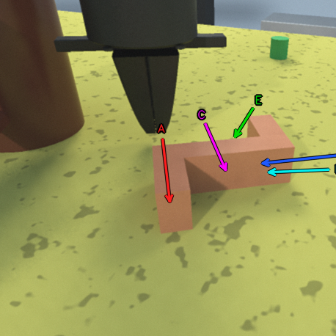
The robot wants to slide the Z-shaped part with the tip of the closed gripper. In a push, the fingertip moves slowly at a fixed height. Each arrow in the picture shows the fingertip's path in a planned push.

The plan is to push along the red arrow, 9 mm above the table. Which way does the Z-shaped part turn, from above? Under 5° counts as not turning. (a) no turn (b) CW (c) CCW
c
